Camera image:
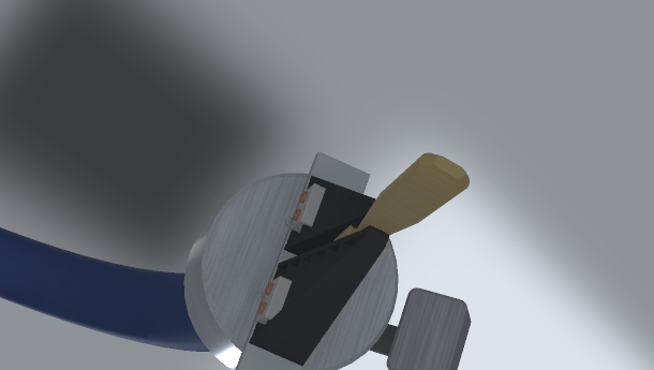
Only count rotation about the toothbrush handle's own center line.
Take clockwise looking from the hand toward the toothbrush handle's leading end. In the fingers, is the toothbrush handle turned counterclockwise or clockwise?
counterclockwise
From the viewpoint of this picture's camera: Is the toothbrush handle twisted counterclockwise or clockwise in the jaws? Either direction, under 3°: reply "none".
clockwise
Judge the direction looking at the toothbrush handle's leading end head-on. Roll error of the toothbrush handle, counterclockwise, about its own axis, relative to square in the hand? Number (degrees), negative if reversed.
-8
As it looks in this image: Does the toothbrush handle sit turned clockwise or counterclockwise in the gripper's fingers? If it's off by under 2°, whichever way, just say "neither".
clockwise
